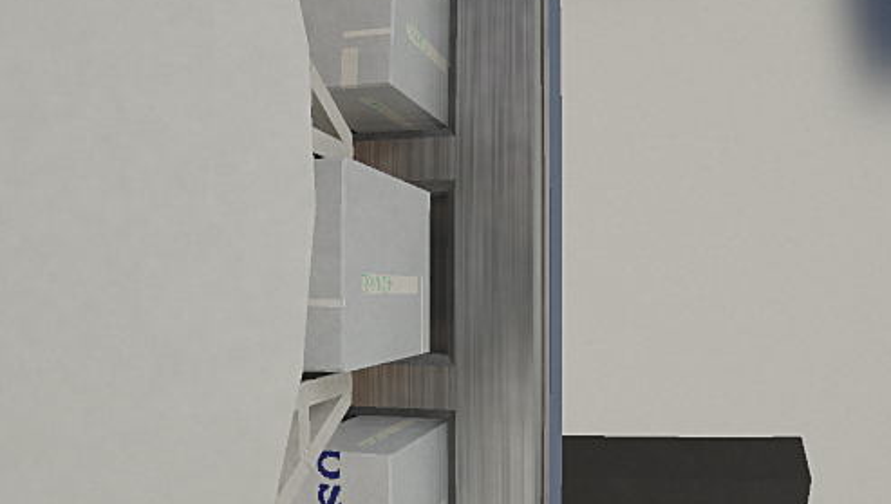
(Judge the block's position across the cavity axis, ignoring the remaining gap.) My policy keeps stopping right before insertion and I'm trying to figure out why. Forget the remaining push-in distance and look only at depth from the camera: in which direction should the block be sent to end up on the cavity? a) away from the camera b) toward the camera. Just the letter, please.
a

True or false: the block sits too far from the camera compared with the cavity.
False

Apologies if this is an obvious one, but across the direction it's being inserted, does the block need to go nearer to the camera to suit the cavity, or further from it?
further
